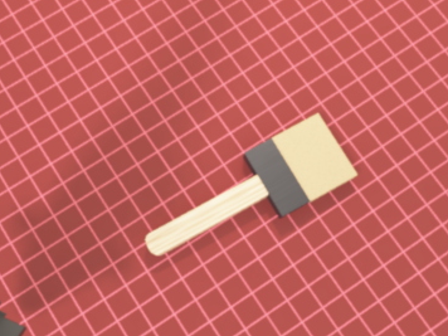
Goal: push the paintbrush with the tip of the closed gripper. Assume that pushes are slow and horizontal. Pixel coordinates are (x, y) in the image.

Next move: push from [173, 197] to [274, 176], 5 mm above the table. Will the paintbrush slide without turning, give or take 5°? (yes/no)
yes
